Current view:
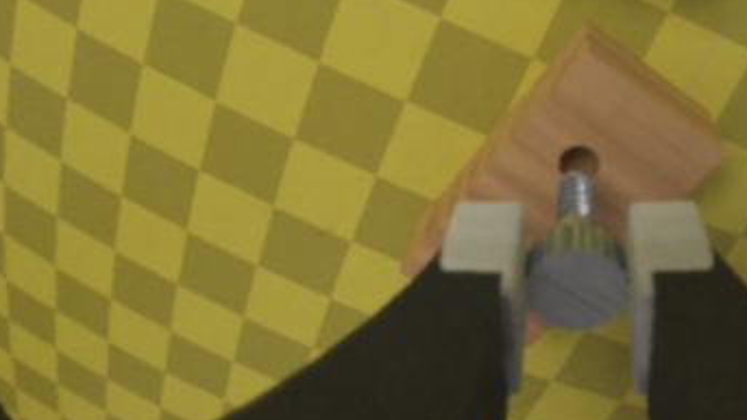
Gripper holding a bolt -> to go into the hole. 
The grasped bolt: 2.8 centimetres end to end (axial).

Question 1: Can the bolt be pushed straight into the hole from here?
Yes. It's lined up and straight, so push it straight in.
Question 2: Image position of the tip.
(576, 186)
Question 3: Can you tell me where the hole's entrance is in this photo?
(579, 164)
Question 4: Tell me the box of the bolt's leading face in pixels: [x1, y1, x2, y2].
[558, 170, 593, 200]
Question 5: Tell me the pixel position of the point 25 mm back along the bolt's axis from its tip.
(576, 279)
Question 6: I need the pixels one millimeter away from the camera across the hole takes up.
5.0
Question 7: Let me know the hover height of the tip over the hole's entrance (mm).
7.0 mm
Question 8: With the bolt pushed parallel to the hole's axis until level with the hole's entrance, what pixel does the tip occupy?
(576, 165)
